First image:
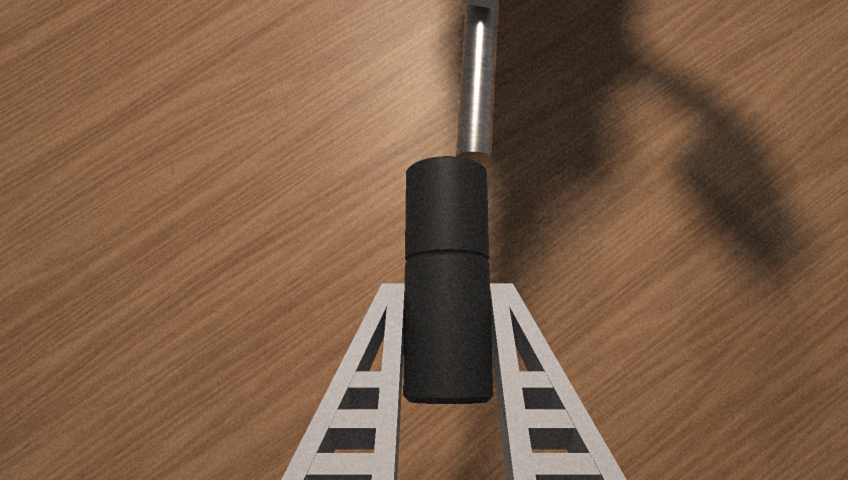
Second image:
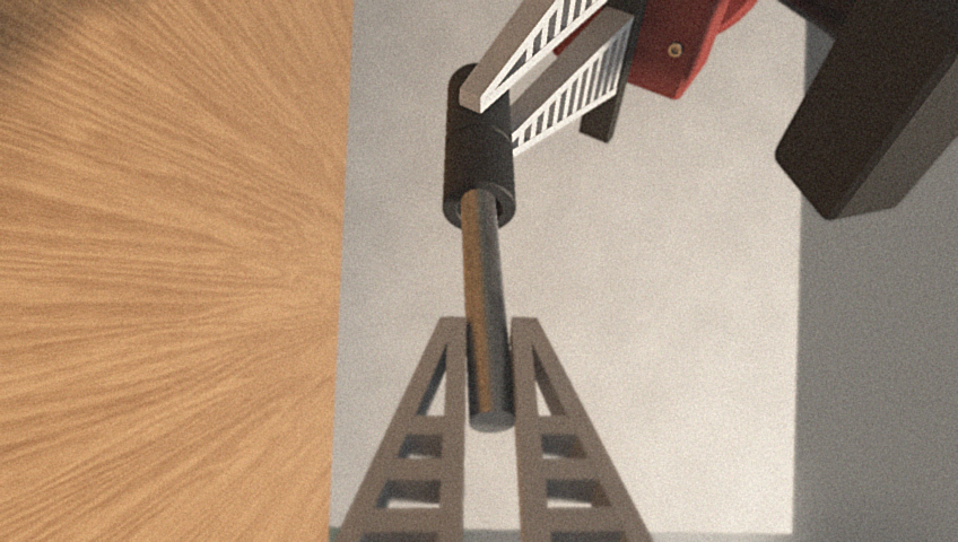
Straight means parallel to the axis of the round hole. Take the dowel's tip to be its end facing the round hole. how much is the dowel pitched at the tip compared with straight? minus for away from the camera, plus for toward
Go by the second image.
-4.0°
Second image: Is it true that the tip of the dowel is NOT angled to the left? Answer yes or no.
no
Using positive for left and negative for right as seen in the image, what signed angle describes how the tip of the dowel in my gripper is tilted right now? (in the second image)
2.4°
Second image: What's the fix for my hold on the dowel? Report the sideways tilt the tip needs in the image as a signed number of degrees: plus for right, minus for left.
2.4°
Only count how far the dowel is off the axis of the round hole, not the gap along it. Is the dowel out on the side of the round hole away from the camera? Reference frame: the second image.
No
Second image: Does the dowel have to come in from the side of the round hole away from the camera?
No
